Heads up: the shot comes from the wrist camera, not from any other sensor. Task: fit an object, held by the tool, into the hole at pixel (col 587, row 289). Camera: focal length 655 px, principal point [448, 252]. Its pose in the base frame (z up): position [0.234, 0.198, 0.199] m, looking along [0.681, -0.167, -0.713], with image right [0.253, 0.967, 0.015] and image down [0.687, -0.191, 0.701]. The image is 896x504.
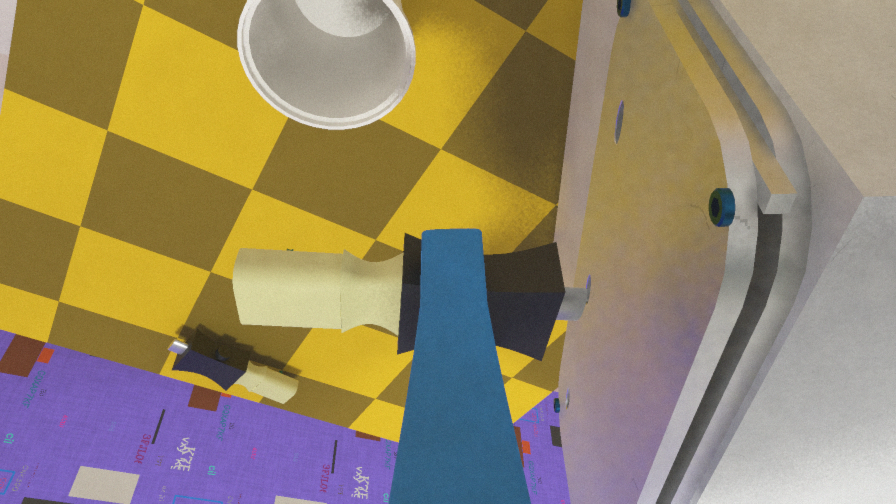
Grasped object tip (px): [581, 304]
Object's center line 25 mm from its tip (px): [450, 297]
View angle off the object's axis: 74°
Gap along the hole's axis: 9 mm
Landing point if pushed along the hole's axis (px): [627, 303]
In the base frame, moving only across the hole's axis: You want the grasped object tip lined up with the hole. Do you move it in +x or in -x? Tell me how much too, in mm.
+x, 24 mm
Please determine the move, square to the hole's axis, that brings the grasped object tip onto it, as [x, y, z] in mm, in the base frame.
[24.3, -5.7, -26.1]
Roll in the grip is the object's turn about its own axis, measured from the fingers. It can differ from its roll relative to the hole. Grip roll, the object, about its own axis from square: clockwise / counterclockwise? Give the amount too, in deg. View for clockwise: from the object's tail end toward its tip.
Clockwise, 2°
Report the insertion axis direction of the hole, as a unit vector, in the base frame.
[0.23, 0.97, 0.00]
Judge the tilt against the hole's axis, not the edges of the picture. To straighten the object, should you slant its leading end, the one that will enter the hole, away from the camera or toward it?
toward
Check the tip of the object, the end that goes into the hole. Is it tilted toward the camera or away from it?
Away from it
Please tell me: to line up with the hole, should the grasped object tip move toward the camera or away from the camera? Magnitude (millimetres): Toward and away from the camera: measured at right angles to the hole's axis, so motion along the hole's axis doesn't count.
Away, 36 mm
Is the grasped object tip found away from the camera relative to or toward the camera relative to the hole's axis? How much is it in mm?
Toward, 36 mm
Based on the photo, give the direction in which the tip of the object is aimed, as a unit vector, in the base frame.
[0.34, 0.94, 0.00]
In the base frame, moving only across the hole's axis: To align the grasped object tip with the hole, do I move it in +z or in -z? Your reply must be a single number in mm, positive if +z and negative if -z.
-26
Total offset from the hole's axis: 36 mm
